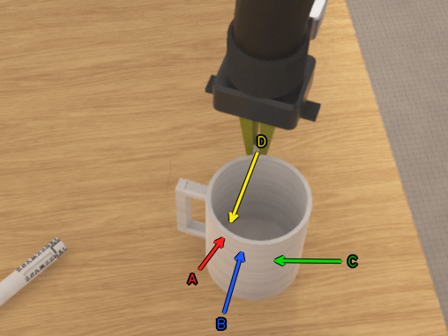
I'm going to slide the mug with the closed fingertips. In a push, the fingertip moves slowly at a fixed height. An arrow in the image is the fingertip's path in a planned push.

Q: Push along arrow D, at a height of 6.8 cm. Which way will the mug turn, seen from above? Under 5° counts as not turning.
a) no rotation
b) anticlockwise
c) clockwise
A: b
